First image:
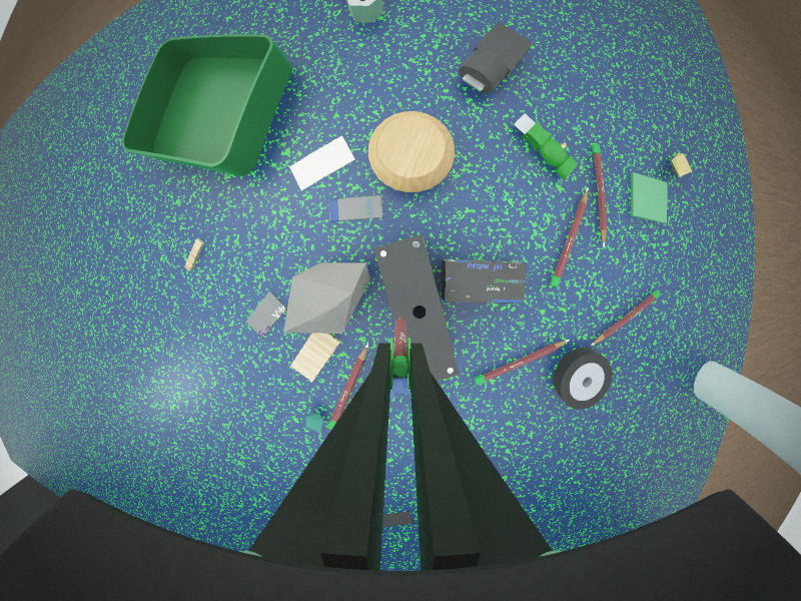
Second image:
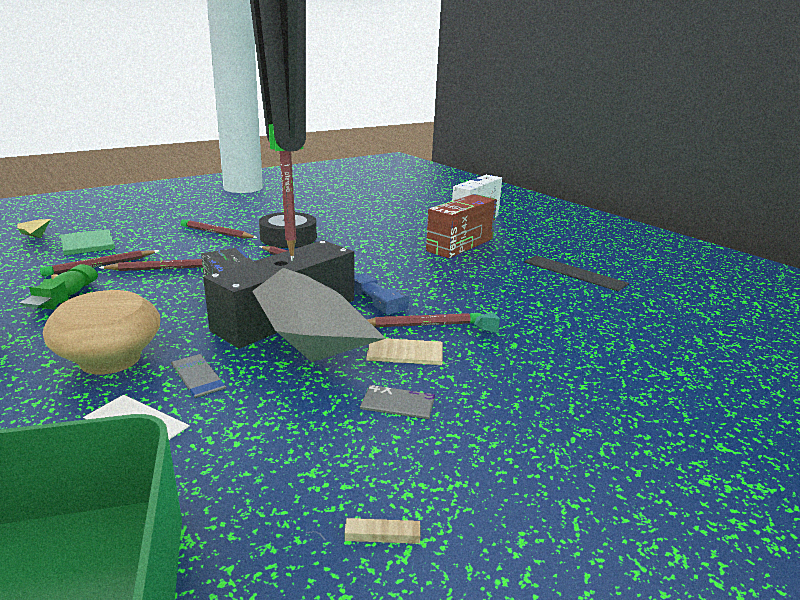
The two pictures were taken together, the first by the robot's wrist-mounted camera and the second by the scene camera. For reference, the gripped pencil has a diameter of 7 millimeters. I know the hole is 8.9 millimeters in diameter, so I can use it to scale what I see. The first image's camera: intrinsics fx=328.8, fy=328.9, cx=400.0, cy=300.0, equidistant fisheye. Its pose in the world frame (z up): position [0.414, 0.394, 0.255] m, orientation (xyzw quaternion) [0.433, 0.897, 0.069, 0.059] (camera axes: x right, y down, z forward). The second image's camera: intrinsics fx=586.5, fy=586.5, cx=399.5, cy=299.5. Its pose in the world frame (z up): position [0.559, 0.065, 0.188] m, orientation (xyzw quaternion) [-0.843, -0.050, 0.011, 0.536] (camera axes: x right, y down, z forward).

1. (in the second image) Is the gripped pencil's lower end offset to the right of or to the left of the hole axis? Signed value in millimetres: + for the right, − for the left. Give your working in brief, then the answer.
Leading end at [292, 260], hole at [281, 263]
Gap along the axis ≈ 5.5 mm
Pushed straight in, it lands at [292, 268]
Its miss has a component of 11.2 px to the right
Scale that way ≈ 1.52 px/mm
Offset = 11.2 / 1.52 = 7.4 mm
Answer: 7.4

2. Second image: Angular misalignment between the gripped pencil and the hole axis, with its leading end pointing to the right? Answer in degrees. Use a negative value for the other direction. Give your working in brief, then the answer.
Leading end at [292, 260]
50 mm back along its center line: [287, 185]
If it were straight, that would be at [288, 185]
The difference has a component of 1.3 px to the left
At about 1.63 px/mm, that's 1.3 / 1.63 = 0.8 mm
Its rear end leans asin(0.8 / 50) = 1° that way, so its leading end points to the right
Answer: 1

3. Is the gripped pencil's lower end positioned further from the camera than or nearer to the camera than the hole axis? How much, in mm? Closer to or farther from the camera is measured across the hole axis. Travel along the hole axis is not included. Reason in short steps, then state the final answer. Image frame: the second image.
The second image: leading end at [292, 260], hole at [281, 263]
The first image: leading end at [400, 318], hole at [419, 312]
Let g be the gap along the axis, d the offset away from the second image's camera, and s the offset to the right in the second image
s ≈ 7.4 mm
In the second image it looks 1.2 mm out along the axis: 0.93 g + 0.37 d = 1.2
In the first image it looks -12.6 mm across the axis (right is positive): 0.9 d - 0.43 s = -12.6
Solving: g = 5.5 mm, d = -10.5 mm
Answer: nearer, 10.5 mm

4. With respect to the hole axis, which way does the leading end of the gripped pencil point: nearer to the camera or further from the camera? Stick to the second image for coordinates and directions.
nearer
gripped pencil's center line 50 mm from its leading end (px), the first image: [400, 340]
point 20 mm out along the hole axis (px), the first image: [419, 319]
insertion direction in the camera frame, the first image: [0.05, -0.18, 0.98]
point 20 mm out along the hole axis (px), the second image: [279, 235]
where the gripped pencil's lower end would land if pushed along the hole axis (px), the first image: [400, 316]
